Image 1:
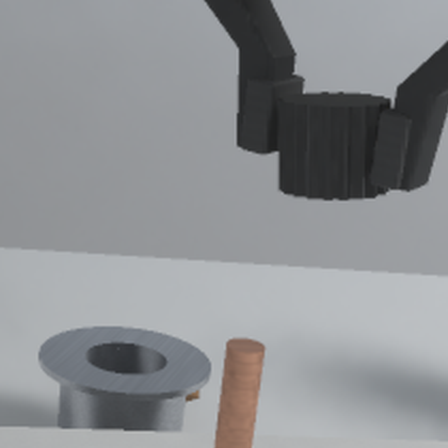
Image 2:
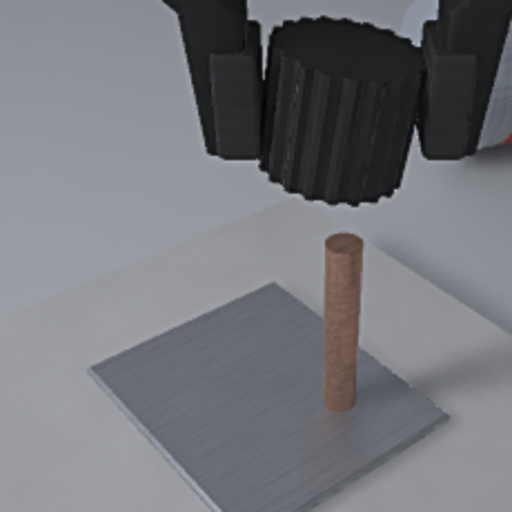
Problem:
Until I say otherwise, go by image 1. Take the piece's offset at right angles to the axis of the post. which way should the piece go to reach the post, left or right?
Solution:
left
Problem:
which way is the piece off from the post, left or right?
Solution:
right
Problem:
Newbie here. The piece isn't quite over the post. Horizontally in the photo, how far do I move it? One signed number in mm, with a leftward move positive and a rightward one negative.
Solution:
+13.0 mm
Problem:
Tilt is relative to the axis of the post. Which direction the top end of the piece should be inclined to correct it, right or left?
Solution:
It should be inclined to the right.
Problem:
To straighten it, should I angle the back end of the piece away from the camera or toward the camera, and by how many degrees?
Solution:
Toward the camera, 3 degrees
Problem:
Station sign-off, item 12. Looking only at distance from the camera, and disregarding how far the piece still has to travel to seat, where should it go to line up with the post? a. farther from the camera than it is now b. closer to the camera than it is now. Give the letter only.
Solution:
b
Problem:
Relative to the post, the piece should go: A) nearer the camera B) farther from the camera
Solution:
A
